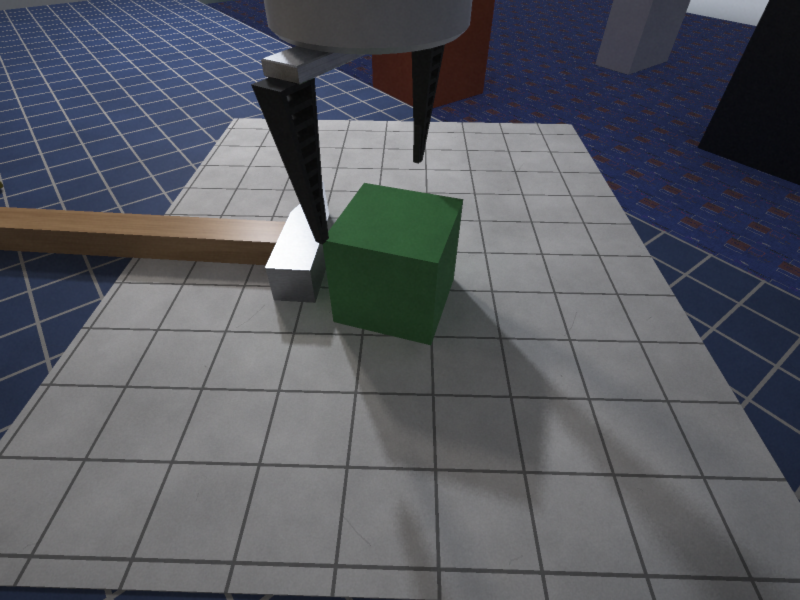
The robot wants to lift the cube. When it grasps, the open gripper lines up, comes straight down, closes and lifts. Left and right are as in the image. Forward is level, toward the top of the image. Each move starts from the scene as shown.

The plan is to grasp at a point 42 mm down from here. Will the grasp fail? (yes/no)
no

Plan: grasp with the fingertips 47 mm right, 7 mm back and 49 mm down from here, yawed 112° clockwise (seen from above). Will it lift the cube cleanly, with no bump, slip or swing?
No.

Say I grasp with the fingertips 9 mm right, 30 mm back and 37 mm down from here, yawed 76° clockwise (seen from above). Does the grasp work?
Yes.

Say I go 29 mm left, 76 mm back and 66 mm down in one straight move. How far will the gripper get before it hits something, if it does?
About 27 mm

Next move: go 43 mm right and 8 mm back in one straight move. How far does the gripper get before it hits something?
All the way

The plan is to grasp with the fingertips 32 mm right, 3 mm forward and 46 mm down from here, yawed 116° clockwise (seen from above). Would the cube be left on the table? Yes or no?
Yes

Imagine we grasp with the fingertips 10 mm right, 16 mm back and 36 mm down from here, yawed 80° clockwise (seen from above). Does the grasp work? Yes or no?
Yes

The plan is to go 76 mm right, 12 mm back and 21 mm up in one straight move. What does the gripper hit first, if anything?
Nothing

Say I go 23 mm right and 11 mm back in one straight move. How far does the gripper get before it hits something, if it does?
All the way
